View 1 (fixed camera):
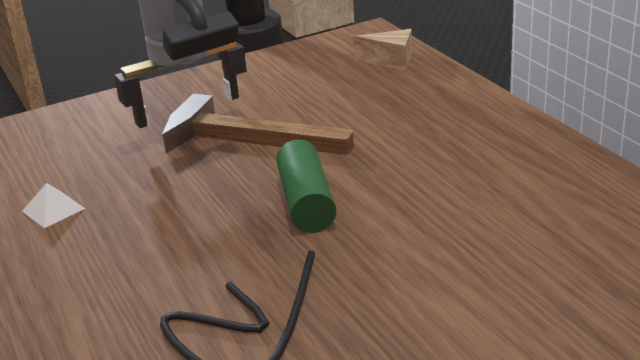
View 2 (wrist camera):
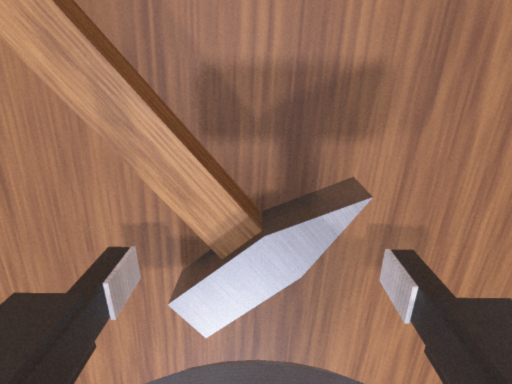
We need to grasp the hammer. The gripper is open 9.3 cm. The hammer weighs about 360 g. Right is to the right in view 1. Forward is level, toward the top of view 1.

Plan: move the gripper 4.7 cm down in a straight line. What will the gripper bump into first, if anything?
The table
